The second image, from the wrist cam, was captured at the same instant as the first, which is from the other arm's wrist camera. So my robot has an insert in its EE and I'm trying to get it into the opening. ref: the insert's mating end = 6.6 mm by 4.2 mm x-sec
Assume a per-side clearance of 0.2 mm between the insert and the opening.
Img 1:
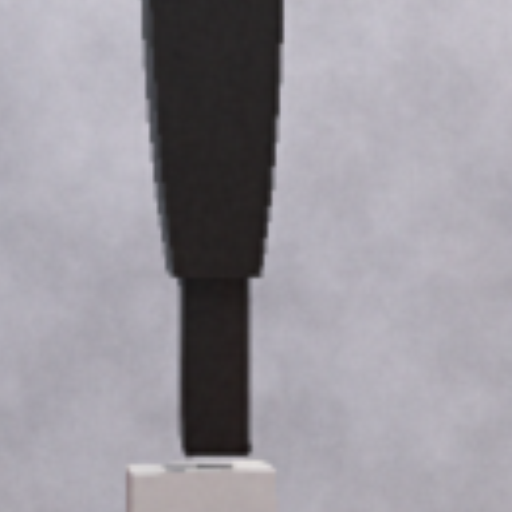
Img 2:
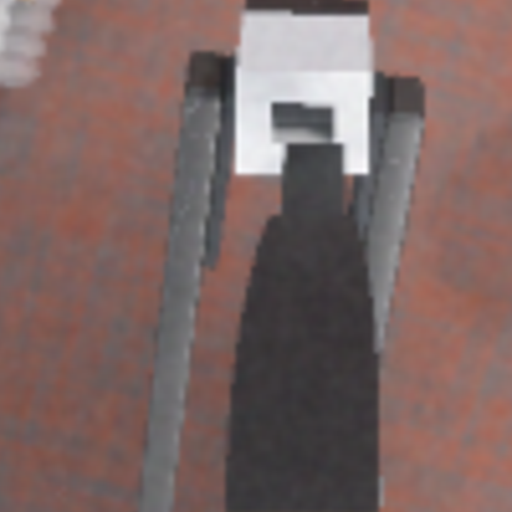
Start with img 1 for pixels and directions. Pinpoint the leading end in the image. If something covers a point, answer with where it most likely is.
(215, 452)
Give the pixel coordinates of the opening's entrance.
(198, 467)
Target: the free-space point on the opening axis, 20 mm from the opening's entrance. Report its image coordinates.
(194, 268)
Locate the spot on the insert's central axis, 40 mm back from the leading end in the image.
(211, 40)
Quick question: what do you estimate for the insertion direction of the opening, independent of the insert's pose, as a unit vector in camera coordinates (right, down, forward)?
[0.02, 1.00, 0.04]
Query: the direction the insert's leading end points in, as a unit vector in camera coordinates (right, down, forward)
[0.00, 0.99, 0.14]
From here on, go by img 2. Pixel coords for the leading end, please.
(315, 159)
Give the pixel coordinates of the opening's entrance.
(302, 123)
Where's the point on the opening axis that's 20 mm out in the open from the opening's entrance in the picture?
(298, 197)
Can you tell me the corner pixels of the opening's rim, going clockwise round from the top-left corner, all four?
(270, 103), (335, 104), (334, 143), (270, 142)
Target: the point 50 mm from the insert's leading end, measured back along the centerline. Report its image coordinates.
(306, 429)
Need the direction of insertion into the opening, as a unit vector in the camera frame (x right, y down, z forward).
[0.04, -0.48, 0.87]
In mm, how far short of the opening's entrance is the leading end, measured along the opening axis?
1.6 mm
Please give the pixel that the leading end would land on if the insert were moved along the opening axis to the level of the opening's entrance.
(315, 153)
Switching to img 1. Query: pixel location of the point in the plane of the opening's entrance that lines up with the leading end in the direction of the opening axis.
(215, 469)
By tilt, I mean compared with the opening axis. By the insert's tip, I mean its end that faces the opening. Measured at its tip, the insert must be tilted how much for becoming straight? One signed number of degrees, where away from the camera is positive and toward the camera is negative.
-6°
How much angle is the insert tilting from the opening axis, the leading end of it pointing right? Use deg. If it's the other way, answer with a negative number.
-1
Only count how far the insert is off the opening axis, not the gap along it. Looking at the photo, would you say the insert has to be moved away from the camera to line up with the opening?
Yes
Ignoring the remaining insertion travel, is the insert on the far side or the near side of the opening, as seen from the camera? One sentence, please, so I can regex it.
It is on the near side.
